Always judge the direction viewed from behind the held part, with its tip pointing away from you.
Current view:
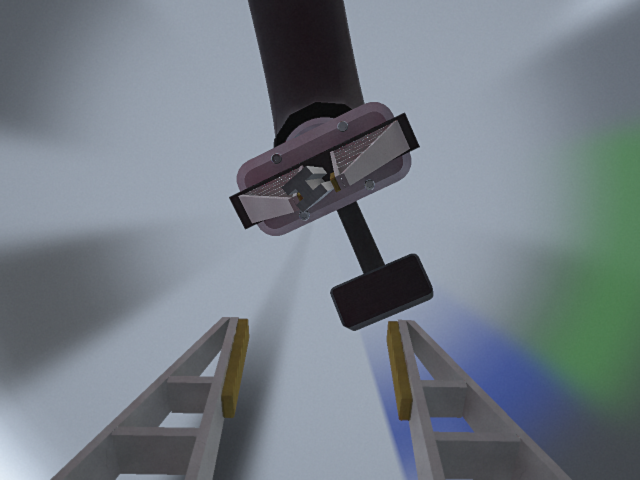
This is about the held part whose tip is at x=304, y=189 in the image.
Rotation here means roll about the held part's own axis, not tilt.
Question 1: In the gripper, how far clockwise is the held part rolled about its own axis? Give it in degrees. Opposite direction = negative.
15.4
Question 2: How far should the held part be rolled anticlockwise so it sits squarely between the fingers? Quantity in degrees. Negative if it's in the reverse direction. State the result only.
15.4
